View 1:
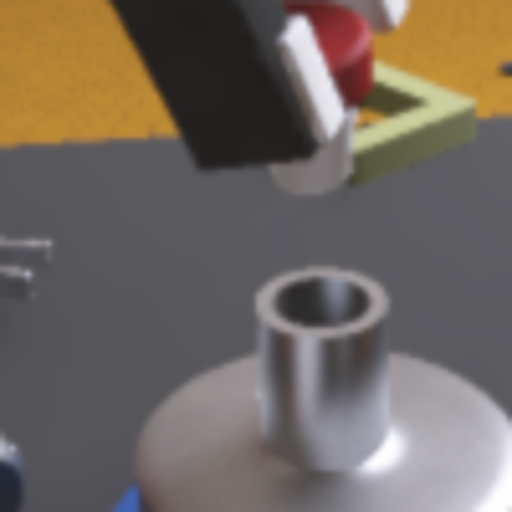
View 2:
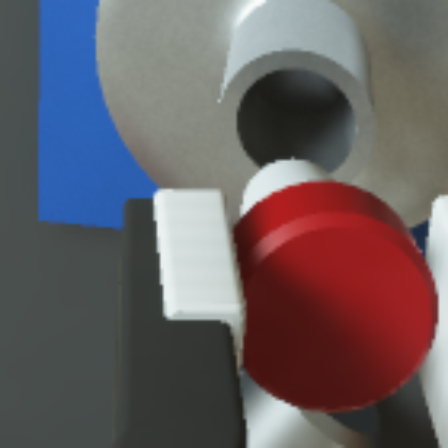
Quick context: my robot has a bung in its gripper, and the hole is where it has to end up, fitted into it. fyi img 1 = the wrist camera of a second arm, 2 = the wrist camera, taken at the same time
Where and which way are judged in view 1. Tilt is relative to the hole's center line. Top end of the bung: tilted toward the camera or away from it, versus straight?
Toward
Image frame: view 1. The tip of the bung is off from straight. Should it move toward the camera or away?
toward
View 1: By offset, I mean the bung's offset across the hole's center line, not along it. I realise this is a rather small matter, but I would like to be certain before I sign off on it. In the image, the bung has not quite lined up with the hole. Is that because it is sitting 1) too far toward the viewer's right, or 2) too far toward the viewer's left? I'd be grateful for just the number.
2
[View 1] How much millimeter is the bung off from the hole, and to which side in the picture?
0.7 mm to the left
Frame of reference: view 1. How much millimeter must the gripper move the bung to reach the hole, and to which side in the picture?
0.7 mm to the right
